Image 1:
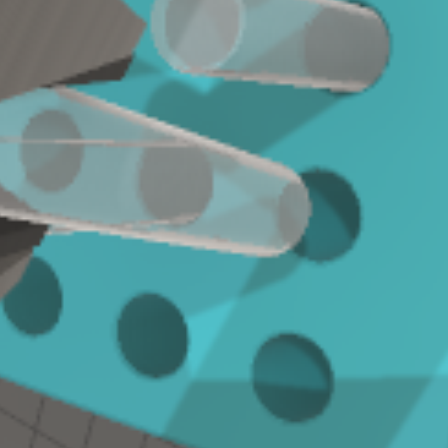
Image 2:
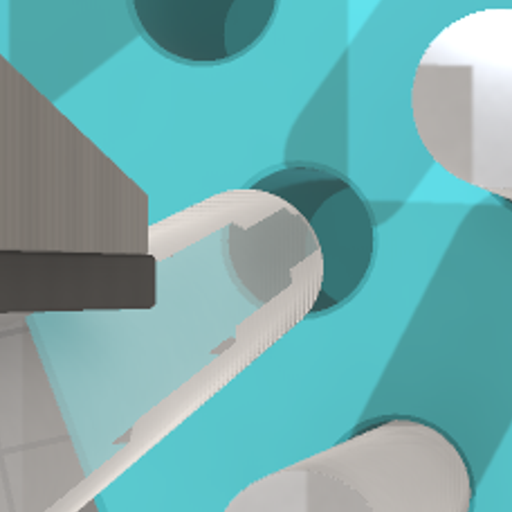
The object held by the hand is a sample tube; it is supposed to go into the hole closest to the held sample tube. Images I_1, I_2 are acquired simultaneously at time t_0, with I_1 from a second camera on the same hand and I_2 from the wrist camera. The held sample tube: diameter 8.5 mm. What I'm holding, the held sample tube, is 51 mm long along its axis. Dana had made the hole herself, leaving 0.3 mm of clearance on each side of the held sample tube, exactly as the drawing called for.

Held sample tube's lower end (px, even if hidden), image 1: (269, 210)
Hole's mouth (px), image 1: (316, 216)
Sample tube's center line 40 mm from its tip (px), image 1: (22, 147)
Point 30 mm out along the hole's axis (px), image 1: (148, 235)
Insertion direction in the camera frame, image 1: [0.37, 0.09, 0.92]
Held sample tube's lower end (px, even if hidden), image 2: (252, 262)
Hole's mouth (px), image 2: (299, 240)
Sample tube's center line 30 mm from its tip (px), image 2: (70, 380)
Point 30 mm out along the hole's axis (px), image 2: (161, 226)
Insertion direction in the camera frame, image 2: [0.03, 0.00, 1.00]
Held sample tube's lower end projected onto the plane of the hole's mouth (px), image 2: (297, 263)
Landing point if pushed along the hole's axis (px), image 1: (324, 204)

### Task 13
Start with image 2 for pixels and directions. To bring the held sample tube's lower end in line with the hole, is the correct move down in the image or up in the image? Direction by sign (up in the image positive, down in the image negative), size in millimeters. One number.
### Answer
+1.5

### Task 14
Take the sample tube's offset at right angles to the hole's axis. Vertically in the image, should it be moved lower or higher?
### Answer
Higher

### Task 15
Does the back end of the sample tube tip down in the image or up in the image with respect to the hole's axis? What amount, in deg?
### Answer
Down, 9.8°

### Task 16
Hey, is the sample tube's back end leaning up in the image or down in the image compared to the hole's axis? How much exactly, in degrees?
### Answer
Down, 9.8°

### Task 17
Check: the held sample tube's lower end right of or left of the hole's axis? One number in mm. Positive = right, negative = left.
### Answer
-0.1

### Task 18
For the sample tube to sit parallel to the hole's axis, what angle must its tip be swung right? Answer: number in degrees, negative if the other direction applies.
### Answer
-0.7
